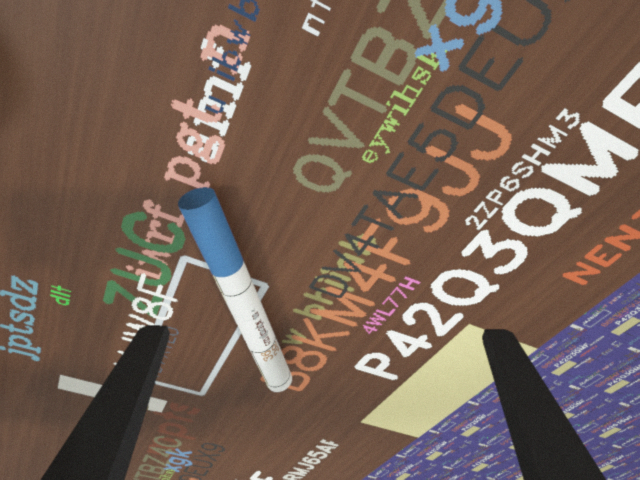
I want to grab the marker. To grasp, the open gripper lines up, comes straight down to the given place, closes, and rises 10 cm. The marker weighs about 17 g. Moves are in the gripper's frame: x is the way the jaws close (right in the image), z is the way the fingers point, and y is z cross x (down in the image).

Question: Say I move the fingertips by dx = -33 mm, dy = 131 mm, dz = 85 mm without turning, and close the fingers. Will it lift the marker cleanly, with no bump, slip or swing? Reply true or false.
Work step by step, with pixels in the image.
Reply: Open fingertips: [201, 354] and [338, 355]
Their height above the table: 4 mm
Way in: clear.
The fingers overlap it by 12 mm from their tips.
Width at the pads: 16 mm
Once gripped, the pads press on it about 10° from head-on.
Weight: about 17 g
Center of mass: [245, 306], 49 mm horizontally from the middle of where it's gripped
The pads can hold that.
Answer: true
